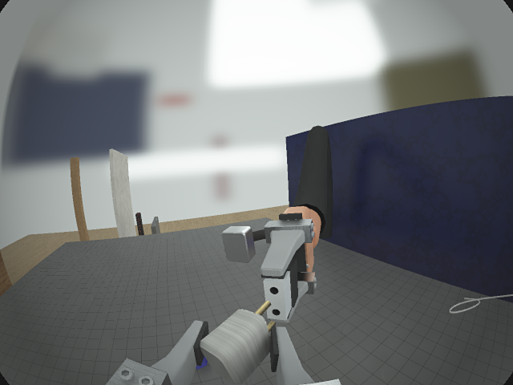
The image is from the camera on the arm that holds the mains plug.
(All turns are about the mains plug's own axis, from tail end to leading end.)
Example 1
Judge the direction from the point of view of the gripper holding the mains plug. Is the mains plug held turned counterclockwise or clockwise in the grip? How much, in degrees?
17 degrees counterclockwise
